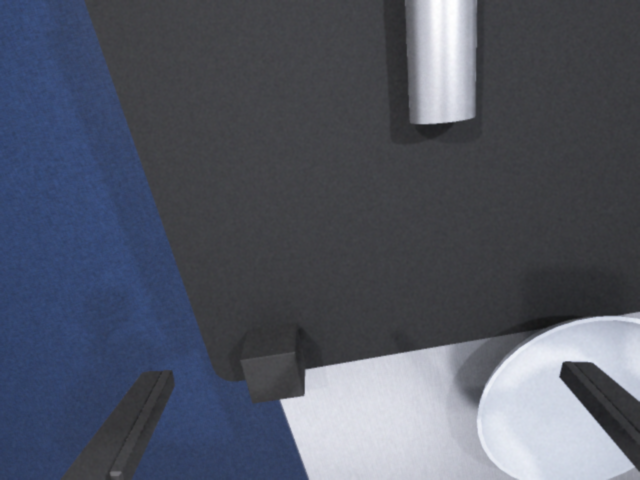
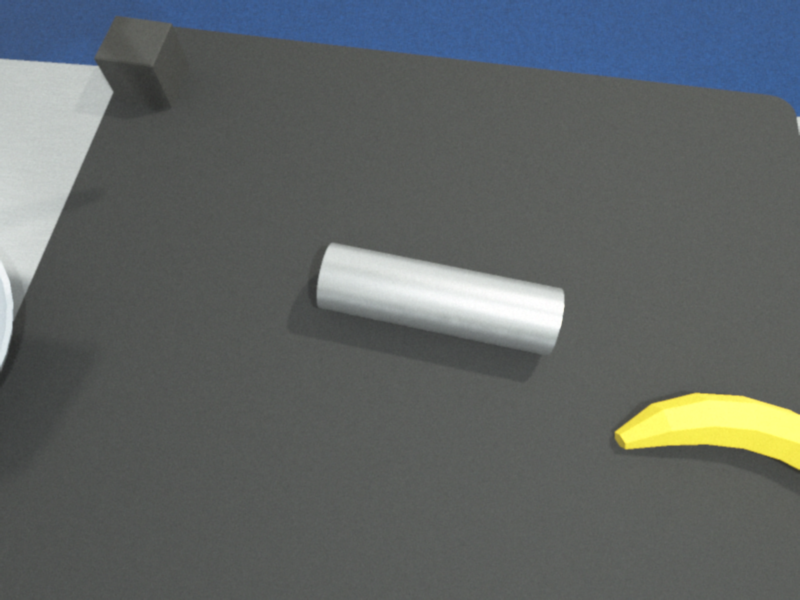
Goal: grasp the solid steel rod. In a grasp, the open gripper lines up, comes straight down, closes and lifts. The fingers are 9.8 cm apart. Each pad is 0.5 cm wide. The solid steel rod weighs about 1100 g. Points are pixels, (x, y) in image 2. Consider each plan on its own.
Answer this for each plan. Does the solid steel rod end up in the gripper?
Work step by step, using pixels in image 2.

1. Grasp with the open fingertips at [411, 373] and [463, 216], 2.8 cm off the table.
Way in: clear.
The fingers overlap it by 0.9 cm from their tips.
They meet a corner or a slope.
That's too steep for friction to hold.
Answer: No

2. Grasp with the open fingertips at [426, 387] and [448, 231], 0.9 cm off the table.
Way in: clear.
The fingers overlap it by 2.8 cm from their tips.
Width at the pads: 3.7 cm
Once gripped, the pads press on it head-on.
Weight: about 1100 g
Center of mass: [438, 298], 0.1 cm horizontally from the middle of where it's gripped
The pads can hold that.
Answer: Yes
